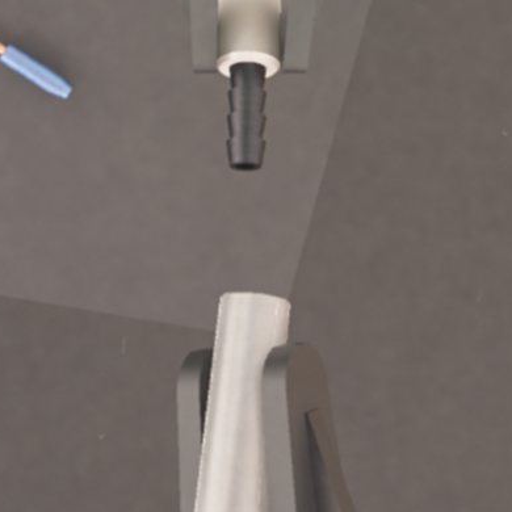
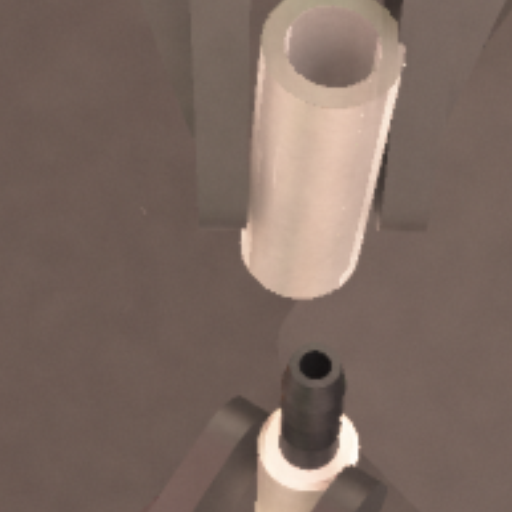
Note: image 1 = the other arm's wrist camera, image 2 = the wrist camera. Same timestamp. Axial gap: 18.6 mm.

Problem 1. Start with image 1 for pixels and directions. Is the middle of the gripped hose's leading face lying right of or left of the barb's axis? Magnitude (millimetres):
Right, 1.7 mm
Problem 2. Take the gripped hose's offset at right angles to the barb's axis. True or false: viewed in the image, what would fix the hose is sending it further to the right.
False
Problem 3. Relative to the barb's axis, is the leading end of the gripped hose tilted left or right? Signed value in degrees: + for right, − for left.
5
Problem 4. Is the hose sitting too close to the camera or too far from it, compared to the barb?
Too close
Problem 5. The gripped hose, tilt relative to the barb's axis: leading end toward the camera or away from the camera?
Away
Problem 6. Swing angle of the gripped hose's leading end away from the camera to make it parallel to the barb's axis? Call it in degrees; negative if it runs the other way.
-3
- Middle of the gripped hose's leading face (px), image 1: [255, 299]
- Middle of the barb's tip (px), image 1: [245, 166]
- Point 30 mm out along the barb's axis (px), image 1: [240, 390]
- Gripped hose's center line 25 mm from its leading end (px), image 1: [233, 506]
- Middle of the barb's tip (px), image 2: [315, 365]
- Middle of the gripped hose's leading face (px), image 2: [299, 247]
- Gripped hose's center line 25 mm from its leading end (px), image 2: [329, 69]
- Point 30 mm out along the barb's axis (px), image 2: [332, 163]
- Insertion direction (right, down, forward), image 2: [-0.07, 0.51, 0.86]
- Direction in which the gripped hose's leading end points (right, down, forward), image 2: [-0.12, 0.42, 0.90]
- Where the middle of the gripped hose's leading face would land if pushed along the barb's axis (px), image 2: [292, 363]
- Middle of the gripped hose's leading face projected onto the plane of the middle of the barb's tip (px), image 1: [257, 164]
